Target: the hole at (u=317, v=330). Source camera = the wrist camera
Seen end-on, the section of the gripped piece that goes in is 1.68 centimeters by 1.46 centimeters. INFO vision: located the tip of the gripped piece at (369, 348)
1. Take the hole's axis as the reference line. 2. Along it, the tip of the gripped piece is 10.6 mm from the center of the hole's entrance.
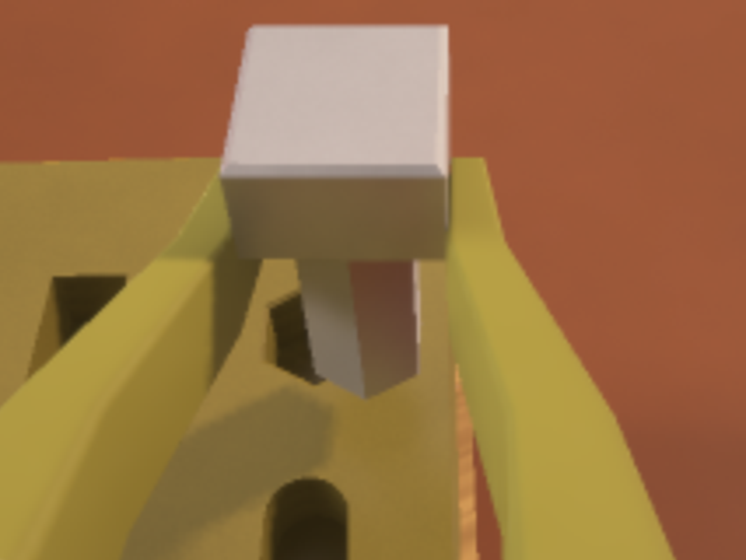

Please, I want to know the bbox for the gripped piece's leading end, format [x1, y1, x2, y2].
[316, 303, 420, 397]
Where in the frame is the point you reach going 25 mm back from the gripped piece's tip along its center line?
(356, 238)
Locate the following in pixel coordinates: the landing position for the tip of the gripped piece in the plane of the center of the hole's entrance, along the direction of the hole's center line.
(373, 387)
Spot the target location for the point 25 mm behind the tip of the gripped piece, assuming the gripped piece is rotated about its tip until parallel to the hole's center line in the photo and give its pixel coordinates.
(355, 240)
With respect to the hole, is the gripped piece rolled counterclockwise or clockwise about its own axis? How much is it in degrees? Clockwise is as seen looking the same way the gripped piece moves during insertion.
2° clockwise
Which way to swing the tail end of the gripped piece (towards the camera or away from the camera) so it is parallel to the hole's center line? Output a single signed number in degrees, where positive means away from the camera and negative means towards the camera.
-1
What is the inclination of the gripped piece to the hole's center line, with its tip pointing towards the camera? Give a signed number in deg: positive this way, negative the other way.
1
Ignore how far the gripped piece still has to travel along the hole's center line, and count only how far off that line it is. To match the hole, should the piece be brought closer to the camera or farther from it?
Farther
